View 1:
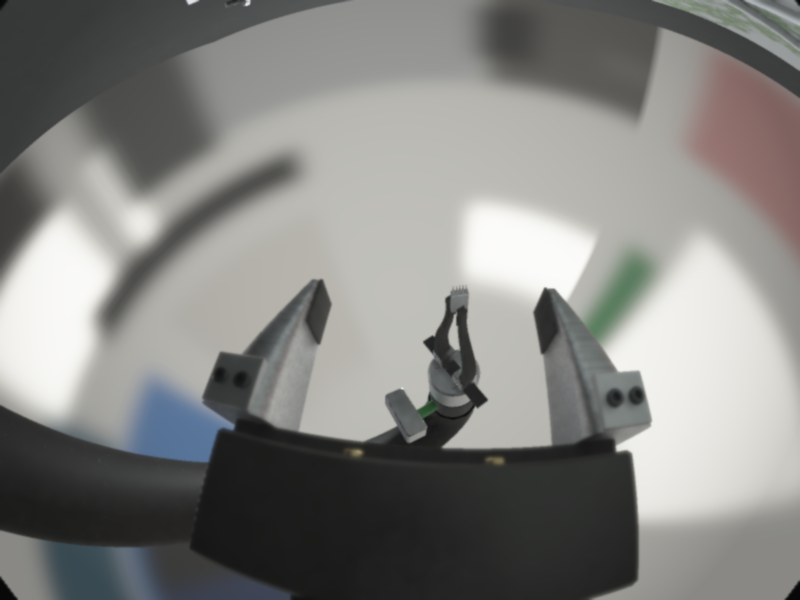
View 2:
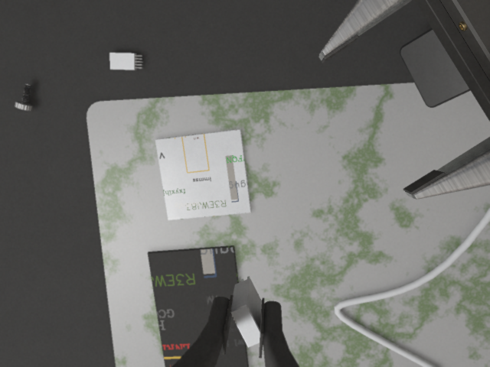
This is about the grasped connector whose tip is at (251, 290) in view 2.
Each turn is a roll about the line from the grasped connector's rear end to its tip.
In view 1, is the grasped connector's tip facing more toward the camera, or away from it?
Toward

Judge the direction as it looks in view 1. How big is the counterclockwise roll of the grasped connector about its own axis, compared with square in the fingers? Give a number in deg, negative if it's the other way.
-30
